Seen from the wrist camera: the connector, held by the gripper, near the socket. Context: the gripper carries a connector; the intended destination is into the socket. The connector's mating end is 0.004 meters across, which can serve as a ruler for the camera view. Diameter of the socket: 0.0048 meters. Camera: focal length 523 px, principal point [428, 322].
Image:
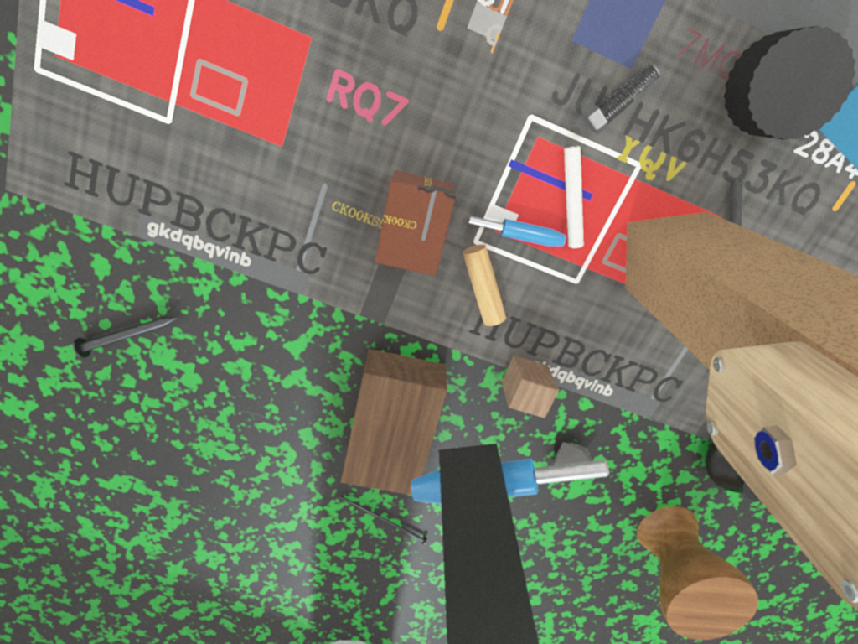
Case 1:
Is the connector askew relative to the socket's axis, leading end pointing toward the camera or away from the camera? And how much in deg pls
13° toward
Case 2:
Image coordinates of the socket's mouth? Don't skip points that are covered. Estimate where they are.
[766, 450]
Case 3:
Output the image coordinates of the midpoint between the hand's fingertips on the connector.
[470, 473]
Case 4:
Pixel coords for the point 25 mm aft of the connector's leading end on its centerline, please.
[506, 479]
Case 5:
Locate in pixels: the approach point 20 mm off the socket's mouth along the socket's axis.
[681, 459]
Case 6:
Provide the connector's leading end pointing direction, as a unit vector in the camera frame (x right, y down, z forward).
[0.95, -0.19, -0.26]
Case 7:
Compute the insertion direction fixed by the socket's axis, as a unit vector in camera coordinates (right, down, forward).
[0.99, -0.12, -0.04]
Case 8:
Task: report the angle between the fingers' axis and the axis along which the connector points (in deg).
100
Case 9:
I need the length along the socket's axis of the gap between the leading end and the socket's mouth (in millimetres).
37.4
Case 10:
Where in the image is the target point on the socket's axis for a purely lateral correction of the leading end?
[608, 467]
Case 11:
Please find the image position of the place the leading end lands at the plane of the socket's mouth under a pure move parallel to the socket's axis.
[764, 450]
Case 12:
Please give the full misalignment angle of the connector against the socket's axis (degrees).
13
